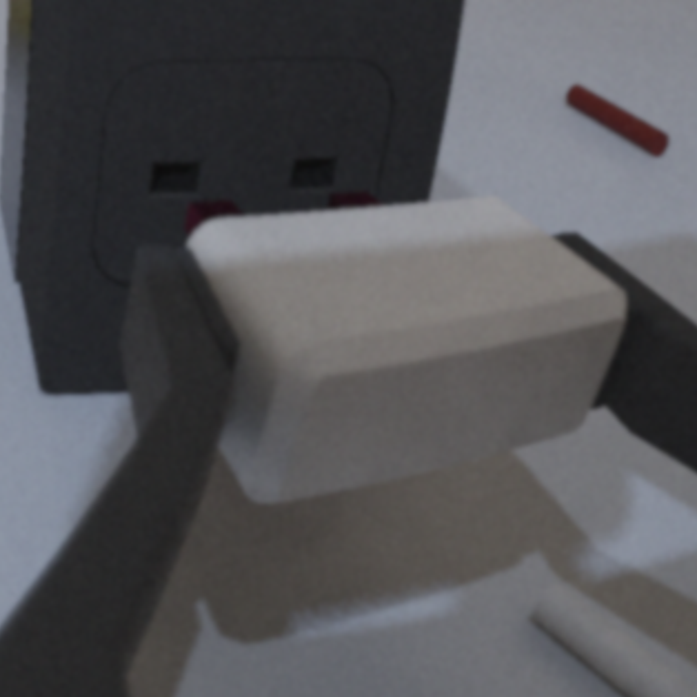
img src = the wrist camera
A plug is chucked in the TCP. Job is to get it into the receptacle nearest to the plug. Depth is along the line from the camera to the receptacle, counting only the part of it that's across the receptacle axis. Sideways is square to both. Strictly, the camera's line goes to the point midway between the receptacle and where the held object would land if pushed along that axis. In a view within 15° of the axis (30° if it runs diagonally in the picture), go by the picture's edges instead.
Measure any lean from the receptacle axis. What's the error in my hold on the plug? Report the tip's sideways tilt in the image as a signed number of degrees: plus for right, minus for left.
-5°
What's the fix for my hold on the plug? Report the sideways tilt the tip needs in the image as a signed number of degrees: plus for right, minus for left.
5°
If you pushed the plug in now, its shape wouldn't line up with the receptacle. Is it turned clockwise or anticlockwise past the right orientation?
It's turned clockwise past it.
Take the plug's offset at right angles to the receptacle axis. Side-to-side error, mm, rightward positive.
0.9 mm
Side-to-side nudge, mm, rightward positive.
-0.9 mm
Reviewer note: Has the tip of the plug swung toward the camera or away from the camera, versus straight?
The tip has swung 5° toward the camera.
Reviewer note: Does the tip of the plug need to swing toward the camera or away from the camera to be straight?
The tip needs to swing 5° away from the camera.
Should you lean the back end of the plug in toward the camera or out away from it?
toward
